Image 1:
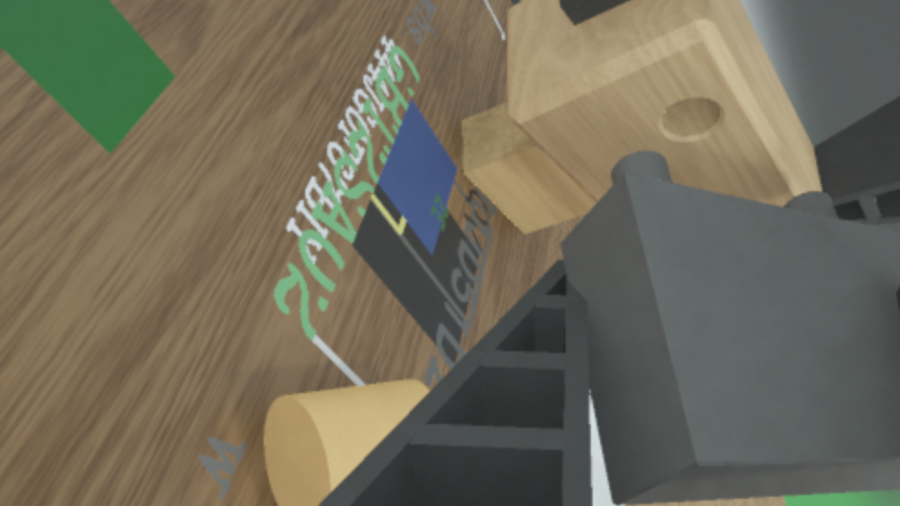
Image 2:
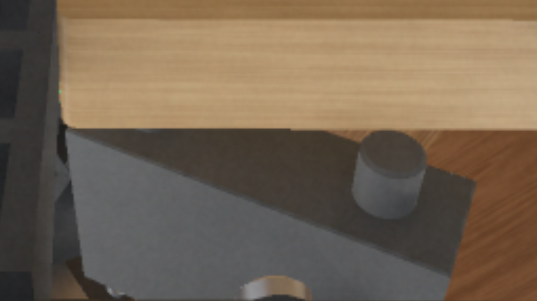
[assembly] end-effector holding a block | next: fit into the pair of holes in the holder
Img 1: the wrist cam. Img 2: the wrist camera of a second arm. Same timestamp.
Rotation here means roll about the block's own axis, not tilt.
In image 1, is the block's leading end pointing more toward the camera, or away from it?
Away

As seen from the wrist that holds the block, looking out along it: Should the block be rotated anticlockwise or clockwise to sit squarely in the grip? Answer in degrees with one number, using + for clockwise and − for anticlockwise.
-28

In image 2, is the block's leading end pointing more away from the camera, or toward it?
Toward
